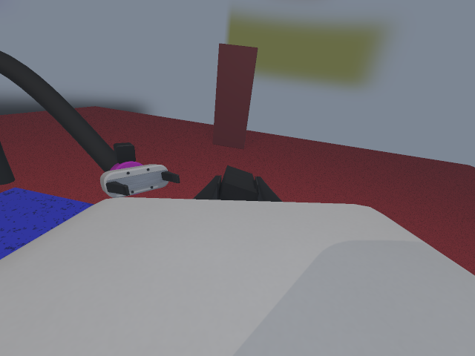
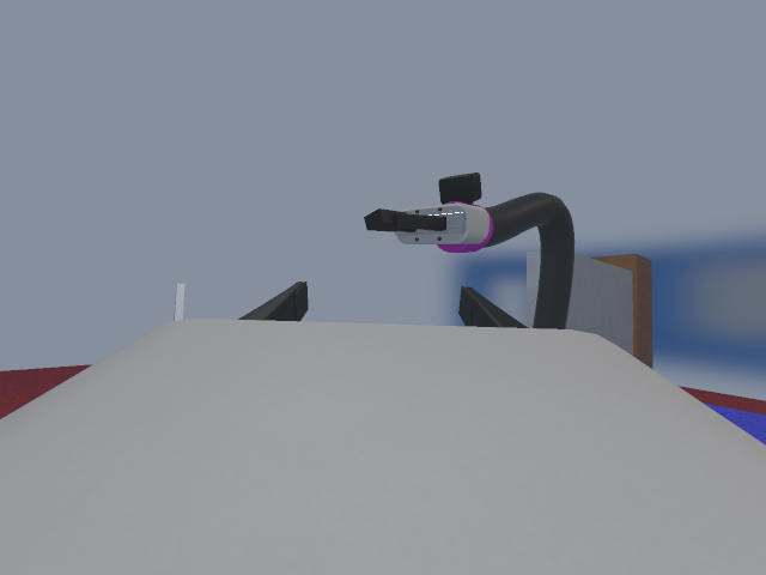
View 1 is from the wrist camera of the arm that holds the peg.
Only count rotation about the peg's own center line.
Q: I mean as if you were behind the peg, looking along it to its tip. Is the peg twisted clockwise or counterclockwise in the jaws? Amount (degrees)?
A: clockwise, 18 degrees
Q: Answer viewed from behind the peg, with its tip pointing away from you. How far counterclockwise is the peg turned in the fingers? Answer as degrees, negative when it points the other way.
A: -18
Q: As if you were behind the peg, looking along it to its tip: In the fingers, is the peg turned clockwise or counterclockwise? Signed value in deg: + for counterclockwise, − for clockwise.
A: -18
